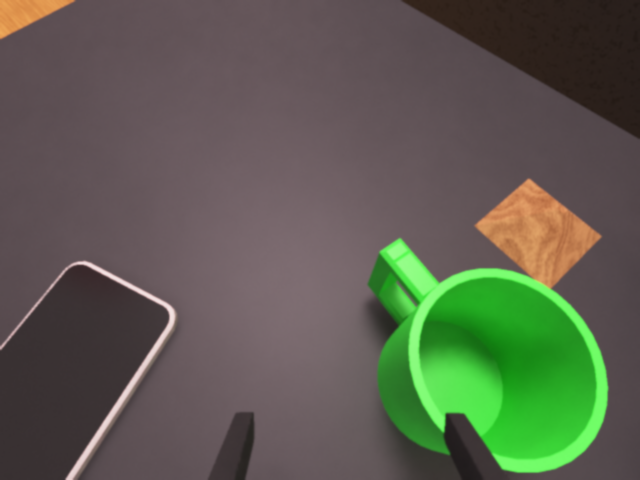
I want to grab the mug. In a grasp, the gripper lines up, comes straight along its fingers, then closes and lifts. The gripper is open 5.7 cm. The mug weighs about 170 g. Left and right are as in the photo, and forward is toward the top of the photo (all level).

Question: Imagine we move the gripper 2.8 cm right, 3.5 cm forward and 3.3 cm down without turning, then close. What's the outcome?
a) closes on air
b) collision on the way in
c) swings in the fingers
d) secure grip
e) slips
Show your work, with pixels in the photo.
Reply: Open fingertips: [340, 329] and [477, 330]
Their height above the table: 6.3 cm
Way in: clear.
The fingers overlap it by 2.4 cm from their tips.
Width at the pads: 0.8 cm
Once gripped, the pads press on it about 5° from head-on.
Weight: about 170 g
Center of mass: [453, 361]
The pads can hold that.
Answer: d

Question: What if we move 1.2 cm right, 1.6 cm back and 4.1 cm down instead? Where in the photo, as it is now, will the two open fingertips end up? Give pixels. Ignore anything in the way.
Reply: [298, 469] and [448, 469]

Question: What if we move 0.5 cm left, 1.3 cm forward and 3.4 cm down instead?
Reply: [255, 386] and [399, 387]

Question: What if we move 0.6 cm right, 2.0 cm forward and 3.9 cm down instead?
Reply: [287, 370] and [424, 371]
